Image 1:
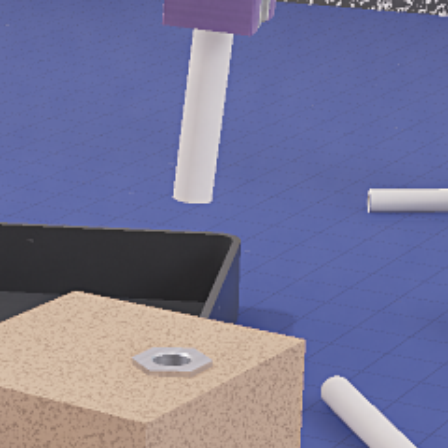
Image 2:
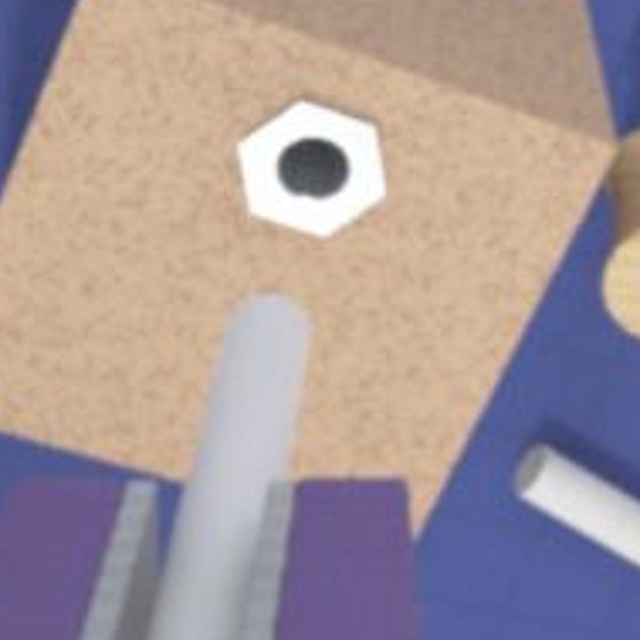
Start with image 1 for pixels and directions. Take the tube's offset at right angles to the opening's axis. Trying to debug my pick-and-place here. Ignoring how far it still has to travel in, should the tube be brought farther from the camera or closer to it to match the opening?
Closer
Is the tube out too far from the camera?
Yes
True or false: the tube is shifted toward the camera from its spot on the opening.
False
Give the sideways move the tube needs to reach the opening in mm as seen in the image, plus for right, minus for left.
-3.7 mm
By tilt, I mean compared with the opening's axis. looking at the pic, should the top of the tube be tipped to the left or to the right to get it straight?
left
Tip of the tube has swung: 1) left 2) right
1
